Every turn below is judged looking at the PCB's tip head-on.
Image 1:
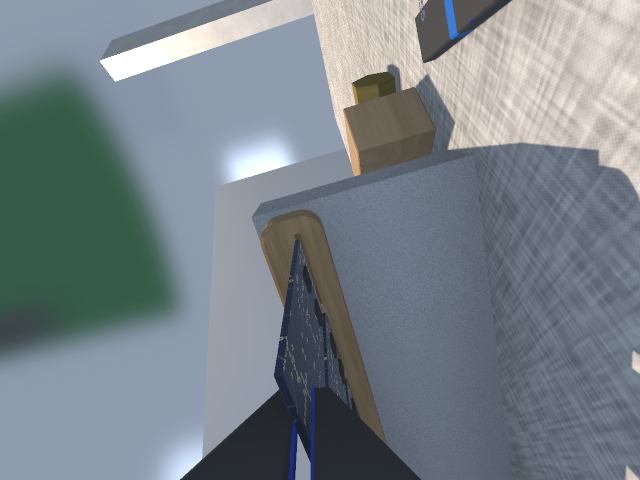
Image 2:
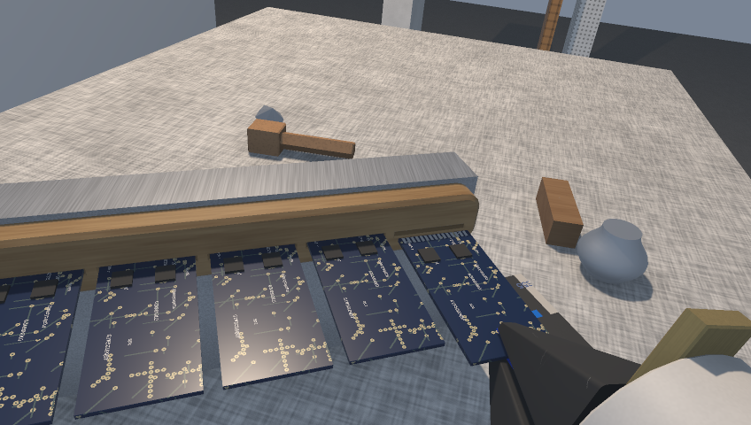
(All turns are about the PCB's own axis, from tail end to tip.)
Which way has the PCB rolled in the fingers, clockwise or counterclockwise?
clockwise
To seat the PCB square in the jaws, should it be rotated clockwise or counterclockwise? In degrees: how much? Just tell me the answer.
15° counterclockwise
